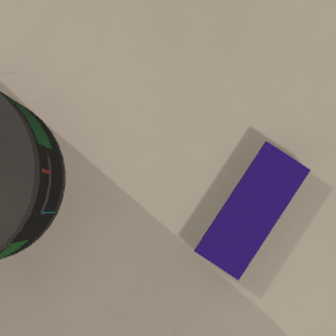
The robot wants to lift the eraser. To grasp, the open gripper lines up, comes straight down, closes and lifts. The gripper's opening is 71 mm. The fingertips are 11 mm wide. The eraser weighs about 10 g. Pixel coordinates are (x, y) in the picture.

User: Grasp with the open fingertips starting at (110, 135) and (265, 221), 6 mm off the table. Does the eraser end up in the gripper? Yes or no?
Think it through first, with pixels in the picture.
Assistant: Way in: a finger hits the eraser at (281, 214).
Answer: No
